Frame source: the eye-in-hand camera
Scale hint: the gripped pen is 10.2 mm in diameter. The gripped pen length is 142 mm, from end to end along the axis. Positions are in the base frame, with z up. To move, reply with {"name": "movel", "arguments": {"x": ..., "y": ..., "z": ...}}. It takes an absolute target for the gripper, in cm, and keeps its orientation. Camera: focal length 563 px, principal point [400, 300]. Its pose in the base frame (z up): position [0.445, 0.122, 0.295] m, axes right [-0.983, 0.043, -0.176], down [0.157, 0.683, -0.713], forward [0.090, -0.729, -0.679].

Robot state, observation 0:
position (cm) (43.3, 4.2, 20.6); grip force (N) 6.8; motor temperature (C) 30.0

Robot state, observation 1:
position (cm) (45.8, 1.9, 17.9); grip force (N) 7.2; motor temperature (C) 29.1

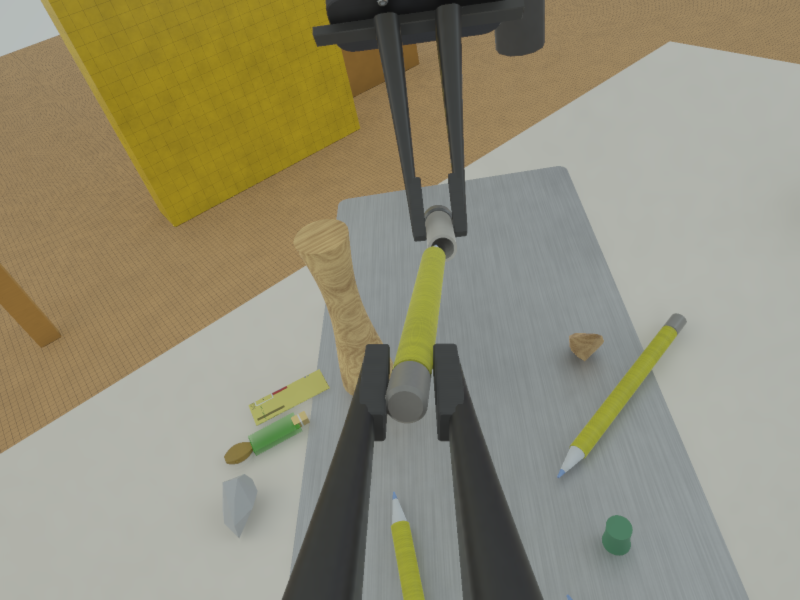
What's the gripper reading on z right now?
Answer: 17.9
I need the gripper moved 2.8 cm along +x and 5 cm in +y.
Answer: {"name": "movel", "arguments": {"x": 48.6, "y": 6.9, "z": 17.9}}
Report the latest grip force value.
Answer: 7.2 N
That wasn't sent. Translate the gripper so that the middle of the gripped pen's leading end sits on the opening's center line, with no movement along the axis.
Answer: {"name": "movel", "arguments": {"x": 45.5, "y": 2.0, "z": 17.6}}
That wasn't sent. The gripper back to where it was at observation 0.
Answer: {"name": "movel", "arguments": {"x": 43.3, "y": 4.2, "z": 20.6}}
